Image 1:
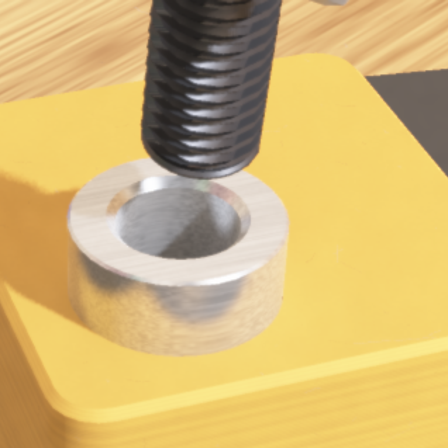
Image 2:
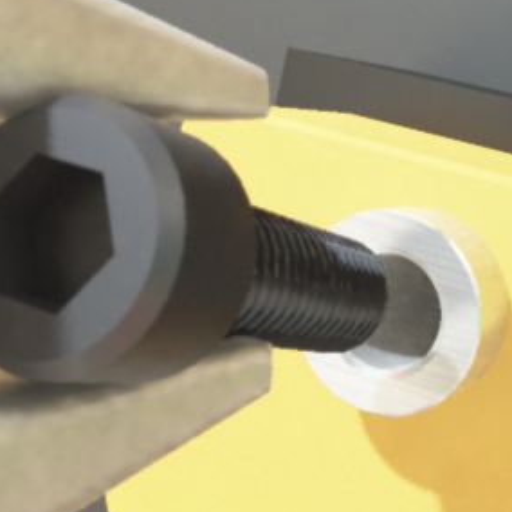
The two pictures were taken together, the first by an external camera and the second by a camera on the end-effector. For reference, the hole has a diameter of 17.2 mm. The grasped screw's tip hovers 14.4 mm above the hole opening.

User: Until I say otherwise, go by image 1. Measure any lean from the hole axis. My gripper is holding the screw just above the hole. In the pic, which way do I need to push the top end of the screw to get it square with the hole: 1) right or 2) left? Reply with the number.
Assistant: 2
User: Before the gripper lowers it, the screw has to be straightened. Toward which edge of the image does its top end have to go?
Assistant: Left
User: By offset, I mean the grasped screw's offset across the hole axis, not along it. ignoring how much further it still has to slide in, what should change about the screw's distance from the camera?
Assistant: make it farther
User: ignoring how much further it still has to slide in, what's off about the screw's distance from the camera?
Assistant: it's too close
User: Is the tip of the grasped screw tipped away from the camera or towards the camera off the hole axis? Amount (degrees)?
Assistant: away, 11 degrees
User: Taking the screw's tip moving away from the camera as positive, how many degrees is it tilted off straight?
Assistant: 11°
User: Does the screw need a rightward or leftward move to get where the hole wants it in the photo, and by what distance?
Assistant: Leftward, 2.4 mm
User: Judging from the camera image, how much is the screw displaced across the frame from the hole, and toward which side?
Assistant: 2.4 mm toward the right
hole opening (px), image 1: (178, 216)
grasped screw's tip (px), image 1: (199, 139)
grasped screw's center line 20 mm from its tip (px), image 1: (214, 18)
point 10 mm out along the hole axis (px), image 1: (181, 154)
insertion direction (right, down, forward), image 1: [-0.02, 0.75, 0.66]
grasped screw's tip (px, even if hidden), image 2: (338, 295)
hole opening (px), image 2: (383, 312)
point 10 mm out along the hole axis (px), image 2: (353, 320)
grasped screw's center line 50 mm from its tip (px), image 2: (139, 252)
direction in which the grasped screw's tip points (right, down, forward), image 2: [0.34, 0.20, 0.92]
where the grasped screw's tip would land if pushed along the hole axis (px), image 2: (383, 285)
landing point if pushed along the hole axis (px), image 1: (195, 230)
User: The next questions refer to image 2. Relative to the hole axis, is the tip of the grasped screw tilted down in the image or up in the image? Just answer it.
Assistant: down
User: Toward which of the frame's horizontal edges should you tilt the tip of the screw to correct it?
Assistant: Toward the top edge
